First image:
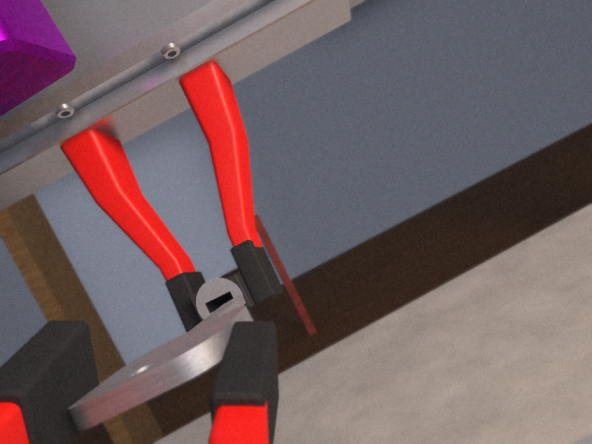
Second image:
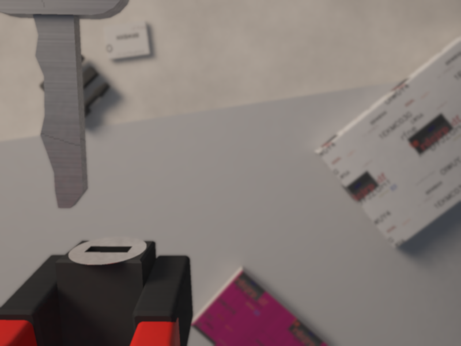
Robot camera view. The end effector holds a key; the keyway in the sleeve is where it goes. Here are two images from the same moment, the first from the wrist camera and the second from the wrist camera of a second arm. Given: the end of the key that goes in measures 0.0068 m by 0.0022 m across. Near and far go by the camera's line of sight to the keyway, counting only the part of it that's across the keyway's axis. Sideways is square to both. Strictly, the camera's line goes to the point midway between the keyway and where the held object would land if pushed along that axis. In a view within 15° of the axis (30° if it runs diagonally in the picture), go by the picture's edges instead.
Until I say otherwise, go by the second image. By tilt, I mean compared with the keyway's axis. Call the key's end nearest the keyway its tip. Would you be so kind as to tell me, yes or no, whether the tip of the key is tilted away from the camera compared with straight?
Yes
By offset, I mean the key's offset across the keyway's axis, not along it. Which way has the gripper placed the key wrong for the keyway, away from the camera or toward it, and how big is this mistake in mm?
Away from the camera, 3.9 mm.
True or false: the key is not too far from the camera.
False
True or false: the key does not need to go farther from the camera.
True
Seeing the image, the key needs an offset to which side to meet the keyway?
The right
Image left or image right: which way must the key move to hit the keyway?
Image right
